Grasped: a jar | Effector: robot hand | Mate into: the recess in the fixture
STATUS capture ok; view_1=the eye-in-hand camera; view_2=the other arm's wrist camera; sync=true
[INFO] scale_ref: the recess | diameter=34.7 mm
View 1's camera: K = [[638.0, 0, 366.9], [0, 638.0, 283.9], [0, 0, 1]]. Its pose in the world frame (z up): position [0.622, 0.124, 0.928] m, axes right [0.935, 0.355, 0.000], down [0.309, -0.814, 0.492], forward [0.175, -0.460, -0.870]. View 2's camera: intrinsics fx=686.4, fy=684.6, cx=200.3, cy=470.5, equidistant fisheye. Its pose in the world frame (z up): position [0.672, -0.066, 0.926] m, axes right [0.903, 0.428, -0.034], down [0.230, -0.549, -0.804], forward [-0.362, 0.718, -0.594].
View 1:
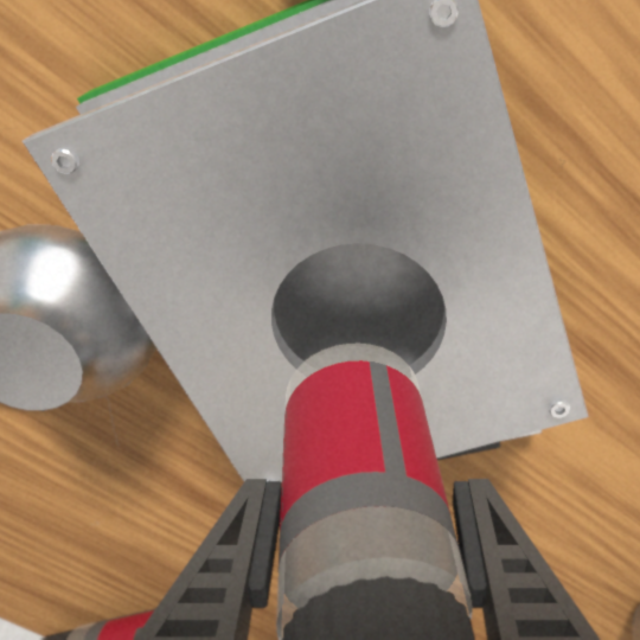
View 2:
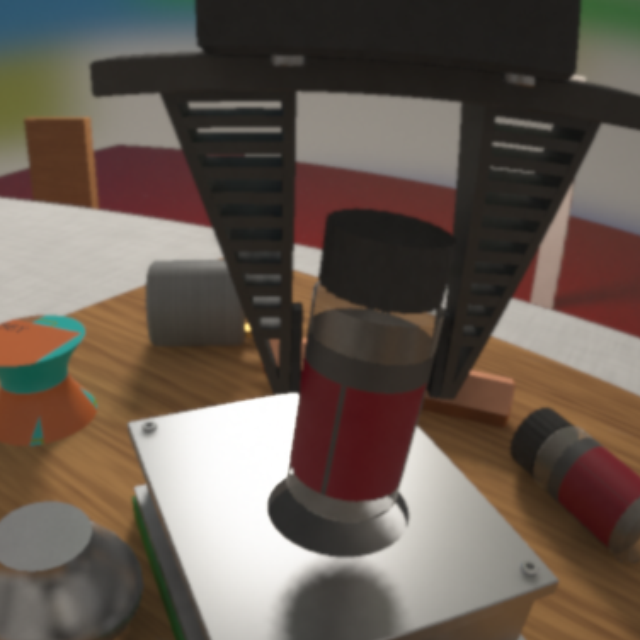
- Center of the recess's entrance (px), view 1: (358, 322)
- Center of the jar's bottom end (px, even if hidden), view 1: (352, 391)
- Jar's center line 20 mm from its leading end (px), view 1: (360, 470)
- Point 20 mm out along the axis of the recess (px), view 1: (357, 386)
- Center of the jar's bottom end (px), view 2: (340, 491)
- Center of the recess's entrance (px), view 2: (338, 507)
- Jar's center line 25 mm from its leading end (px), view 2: (361, 393)
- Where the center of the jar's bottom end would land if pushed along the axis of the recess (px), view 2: (335, 529)
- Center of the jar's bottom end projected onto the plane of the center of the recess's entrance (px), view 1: (353, 355)
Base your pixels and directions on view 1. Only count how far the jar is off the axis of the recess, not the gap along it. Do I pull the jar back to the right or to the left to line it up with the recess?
right
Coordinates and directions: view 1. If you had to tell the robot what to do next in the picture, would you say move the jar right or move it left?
I'd say move it right.
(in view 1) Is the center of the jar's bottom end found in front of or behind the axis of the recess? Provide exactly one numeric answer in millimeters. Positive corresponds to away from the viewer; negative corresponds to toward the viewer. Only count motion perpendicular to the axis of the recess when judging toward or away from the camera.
8.1
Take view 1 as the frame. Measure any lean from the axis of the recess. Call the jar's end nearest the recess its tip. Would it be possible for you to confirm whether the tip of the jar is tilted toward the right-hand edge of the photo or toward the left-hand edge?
It is tilted toward the left-hand edge.
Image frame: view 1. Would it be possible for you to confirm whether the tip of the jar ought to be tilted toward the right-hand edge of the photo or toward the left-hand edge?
It ought to be tilted toward the right-hand edge.
